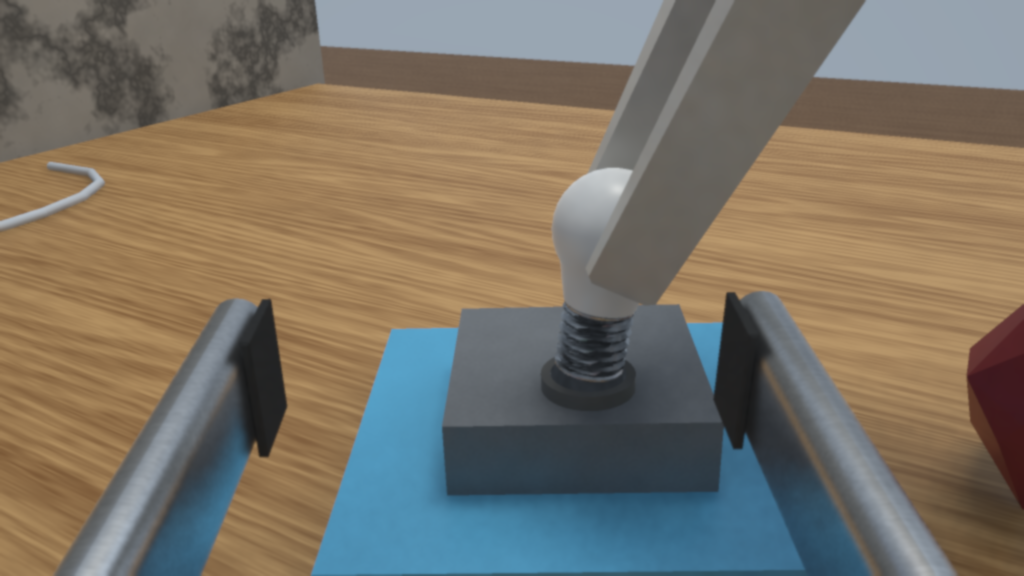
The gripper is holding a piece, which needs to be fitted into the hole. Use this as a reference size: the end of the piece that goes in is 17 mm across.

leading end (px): [588, 366]
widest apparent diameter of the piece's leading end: 65 px
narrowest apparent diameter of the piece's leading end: 29 px
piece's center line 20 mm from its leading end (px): [602, 290]
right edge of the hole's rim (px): [626, 373]
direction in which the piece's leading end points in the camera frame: [-0.12, 0.91, 0.40]
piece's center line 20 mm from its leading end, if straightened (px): [589, 289]
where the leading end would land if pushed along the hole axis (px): [588, 374]
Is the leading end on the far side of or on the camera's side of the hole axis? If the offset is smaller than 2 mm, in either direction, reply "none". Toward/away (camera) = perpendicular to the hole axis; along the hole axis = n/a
none
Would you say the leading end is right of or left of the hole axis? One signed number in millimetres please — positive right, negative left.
0.1
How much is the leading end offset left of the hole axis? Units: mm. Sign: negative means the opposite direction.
-0.1
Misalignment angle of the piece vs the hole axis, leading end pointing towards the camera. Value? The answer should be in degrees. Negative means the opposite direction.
1.2
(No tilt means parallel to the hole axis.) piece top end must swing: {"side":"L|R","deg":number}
{"side":"L","deg":8.6}
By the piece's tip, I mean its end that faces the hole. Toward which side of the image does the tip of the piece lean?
Left
